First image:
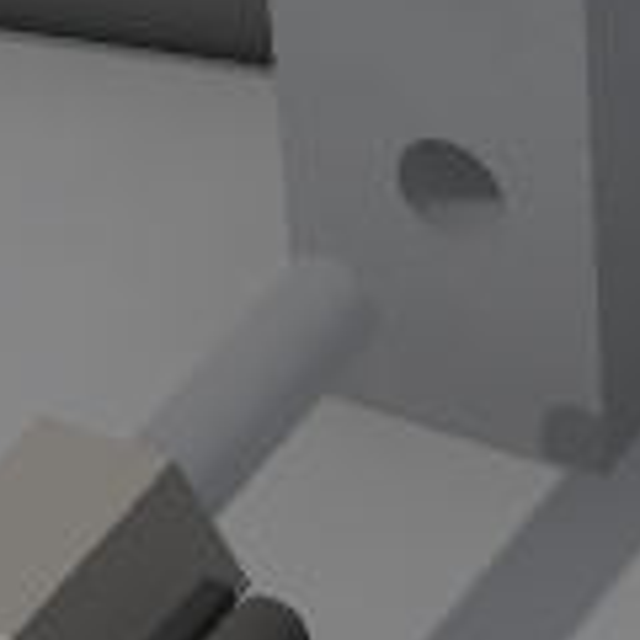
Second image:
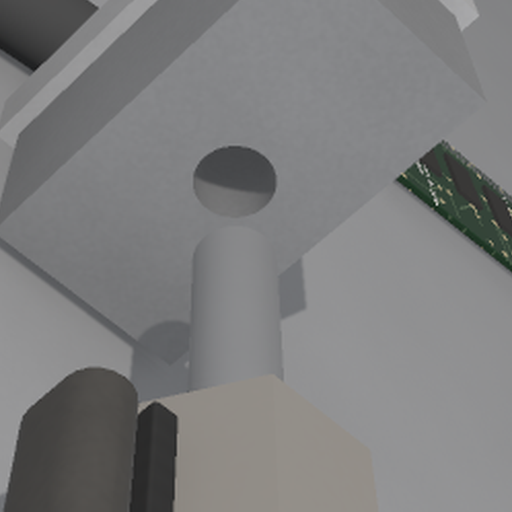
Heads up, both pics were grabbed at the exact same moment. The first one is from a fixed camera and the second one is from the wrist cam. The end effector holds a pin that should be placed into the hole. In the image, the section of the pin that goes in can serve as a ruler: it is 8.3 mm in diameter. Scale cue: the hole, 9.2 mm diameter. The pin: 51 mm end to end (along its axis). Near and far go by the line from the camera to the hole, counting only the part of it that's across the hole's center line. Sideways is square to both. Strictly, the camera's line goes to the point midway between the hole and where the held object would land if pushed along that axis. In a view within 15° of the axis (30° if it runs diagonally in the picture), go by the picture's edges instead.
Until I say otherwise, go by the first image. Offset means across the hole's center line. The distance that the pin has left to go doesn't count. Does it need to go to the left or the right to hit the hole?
right

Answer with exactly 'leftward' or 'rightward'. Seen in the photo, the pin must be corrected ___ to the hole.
rightward

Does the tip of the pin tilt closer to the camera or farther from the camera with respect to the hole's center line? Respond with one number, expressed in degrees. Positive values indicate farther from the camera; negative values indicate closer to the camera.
0

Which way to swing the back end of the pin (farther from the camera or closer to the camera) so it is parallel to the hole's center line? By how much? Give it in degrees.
0°
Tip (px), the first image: [336, 297]
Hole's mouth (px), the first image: [450, 190]
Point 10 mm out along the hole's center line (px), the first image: [383, 264]
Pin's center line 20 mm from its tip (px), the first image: [193, 456]
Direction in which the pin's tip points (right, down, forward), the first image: [0.48, -0.53, 0.70]
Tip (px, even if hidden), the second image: [234, 257]
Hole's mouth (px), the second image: [234, 182]
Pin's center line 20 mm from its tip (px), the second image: [236, 392]
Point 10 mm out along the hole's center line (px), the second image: [235, 233]
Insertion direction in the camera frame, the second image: [0.00, -0.46, 0.89]
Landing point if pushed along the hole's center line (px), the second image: [233, 174]
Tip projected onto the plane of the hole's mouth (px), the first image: [441, 181]

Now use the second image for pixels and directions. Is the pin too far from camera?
No

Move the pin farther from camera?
Yes
